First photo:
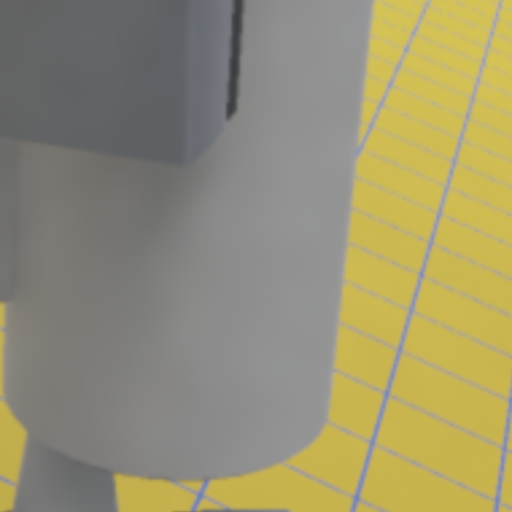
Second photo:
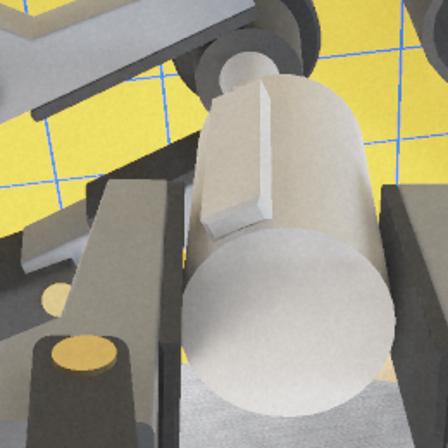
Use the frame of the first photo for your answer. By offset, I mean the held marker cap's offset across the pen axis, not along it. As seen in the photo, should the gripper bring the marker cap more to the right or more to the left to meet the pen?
It should bring it more to the left.
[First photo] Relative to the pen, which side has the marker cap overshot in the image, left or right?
Right
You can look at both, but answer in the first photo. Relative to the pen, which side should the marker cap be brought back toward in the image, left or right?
Left
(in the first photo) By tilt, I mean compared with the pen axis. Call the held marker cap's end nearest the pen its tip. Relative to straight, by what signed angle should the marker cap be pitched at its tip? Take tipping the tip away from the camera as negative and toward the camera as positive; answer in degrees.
+3°
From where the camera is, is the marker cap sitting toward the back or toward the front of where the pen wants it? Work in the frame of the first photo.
back
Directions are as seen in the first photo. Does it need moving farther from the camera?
No.
